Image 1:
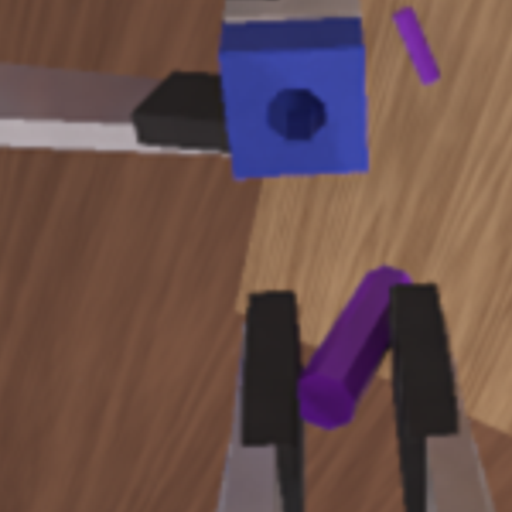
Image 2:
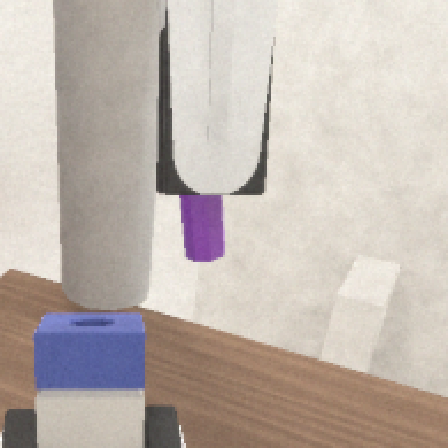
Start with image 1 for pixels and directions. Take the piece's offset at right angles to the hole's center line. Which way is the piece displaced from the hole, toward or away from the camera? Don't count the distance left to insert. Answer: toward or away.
away
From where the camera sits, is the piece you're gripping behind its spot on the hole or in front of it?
Behind
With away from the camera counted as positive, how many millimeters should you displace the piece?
-23 mm
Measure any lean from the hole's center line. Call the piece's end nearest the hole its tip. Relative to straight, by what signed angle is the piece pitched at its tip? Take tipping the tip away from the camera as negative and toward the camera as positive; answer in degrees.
-8.8°
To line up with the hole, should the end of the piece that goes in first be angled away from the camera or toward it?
toward
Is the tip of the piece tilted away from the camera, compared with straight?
Yes
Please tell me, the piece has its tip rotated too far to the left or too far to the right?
Too far to the right.
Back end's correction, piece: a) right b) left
a
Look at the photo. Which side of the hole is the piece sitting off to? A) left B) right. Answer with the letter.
B
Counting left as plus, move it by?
12 mm
